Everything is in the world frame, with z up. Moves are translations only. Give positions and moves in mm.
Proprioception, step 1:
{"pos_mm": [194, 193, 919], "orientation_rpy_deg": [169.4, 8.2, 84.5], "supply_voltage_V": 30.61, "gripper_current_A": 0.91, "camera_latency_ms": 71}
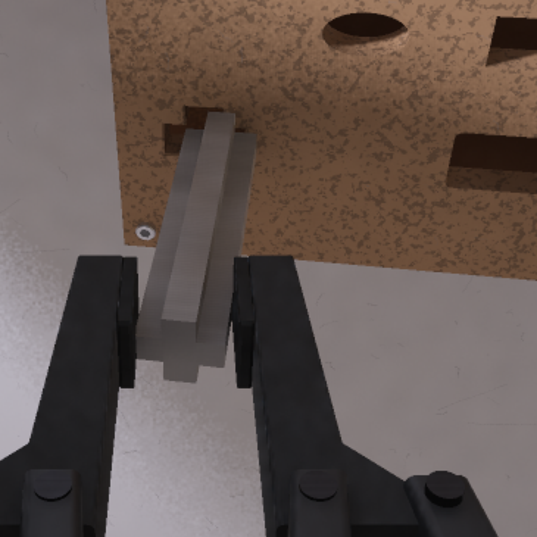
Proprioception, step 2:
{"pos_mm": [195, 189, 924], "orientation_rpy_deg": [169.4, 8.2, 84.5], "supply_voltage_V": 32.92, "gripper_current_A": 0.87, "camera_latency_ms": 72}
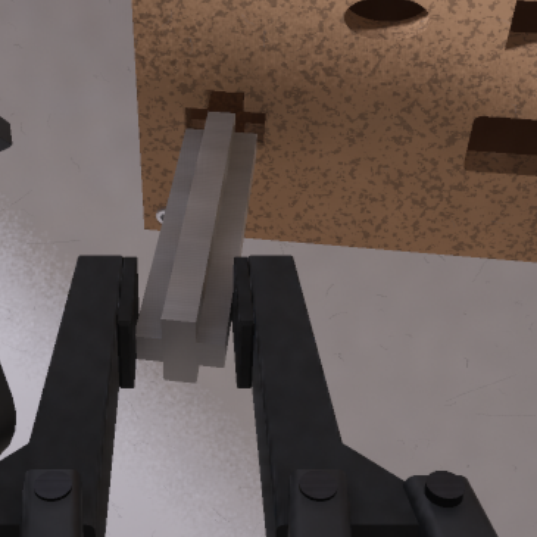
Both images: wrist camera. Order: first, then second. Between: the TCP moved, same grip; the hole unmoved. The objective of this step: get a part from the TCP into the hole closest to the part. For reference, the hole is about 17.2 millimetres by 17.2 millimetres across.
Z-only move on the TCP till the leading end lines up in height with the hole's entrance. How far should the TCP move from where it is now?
[0, 0, -5]

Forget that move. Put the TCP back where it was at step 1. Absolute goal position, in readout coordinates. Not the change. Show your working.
Now at [195, 189, 924]
Move by [-1, 4, -5]
x: 195 - 1 = 194
y: 189 + 4 = 193
z: 924 - 5 = 919
Answer: [194, 193, 919]

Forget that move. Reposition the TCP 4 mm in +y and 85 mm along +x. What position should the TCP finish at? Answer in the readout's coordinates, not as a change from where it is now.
[280, 193, 924]

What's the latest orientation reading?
[169.4, 8.2, 84.5]
